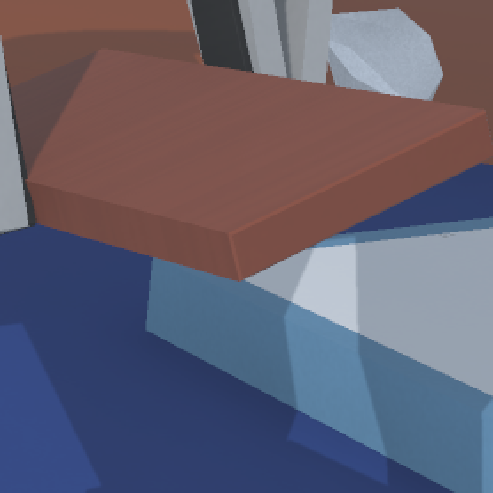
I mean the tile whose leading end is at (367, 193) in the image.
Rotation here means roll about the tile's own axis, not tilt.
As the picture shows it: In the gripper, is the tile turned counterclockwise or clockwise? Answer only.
Counterclockwise
